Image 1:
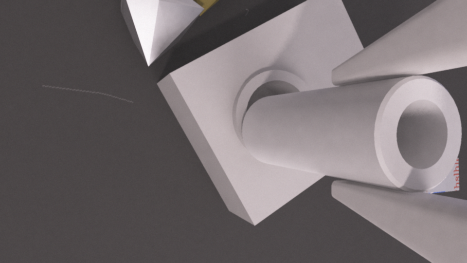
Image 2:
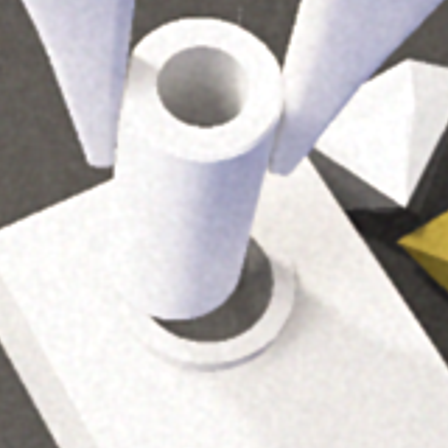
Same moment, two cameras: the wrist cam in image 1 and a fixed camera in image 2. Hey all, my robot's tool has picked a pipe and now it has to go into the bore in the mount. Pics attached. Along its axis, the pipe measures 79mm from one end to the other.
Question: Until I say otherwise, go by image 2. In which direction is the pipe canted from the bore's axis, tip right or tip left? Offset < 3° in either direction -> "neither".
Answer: neither
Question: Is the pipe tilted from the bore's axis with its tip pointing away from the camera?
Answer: Yes
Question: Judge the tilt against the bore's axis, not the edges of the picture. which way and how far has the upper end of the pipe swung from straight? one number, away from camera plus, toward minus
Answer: -3°
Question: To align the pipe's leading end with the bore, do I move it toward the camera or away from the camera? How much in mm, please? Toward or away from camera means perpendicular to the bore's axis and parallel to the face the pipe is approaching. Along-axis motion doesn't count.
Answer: Toward, 2.5 mm
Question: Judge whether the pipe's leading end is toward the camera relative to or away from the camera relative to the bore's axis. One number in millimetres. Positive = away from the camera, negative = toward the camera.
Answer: 2.5
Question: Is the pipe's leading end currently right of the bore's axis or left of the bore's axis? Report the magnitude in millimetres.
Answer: Left, 7.3 mm
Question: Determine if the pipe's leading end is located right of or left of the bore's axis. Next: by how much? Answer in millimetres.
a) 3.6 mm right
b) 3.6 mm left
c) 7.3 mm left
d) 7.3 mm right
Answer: c
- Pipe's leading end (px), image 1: [273, 130]
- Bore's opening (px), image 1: [278, 115]
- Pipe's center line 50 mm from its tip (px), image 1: [348, 132]
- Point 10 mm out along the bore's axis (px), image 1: [289, 114]
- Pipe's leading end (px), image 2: [174, 257]
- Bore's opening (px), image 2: [203, 278]
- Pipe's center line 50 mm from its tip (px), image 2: [191, 155]
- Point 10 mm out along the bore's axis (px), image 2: [208, 258]
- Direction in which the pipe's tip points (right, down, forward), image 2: [-0.01, 0.43, 0.90]
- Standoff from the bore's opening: 2.4 mm
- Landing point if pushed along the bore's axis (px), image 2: [173, 261]
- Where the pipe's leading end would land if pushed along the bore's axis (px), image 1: [270, 130]
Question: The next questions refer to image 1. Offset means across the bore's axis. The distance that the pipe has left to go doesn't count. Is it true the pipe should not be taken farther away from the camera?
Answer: No
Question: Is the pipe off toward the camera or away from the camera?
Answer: toward the camera
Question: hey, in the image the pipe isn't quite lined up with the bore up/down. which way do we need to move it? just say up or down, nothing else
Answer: up
